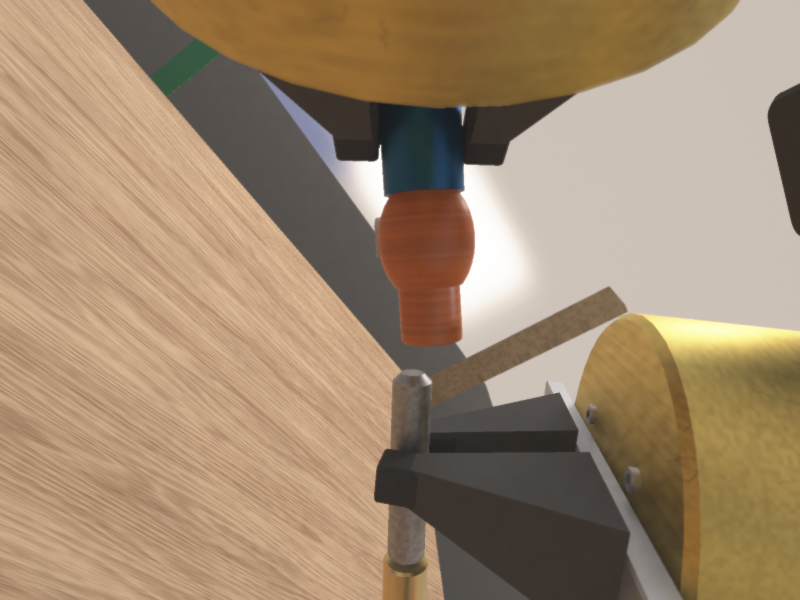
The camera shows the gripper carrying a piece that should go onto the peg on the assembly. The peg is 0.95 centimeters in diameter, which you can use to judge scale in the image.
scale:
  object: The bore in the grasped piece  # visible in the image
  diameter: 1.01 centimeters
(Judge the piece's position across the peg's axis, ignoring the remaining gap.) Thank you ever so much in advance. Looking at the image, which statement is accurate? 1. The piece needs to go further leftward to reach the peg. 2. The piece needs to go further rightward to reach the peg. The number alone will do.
1

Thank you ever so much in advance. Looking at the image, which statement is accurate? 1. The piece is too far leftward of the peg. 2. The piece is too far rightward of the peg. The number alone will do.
2

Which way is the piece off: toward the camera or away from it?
Away from the camera, 2.5 mm.

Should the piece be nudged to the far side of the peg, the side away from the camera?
No

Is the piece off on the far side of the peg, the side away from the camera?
Yes

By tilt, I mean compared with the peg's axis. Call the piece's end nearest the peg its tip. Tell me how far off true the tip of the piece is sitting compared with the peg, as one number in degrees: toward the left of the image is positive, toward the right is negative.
-5.4°

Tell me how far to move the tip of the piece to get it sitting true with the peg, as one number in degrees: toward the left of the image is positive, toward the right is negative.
5.4°

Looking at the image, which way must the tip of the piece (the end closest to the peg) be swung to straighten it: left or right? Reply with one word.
left
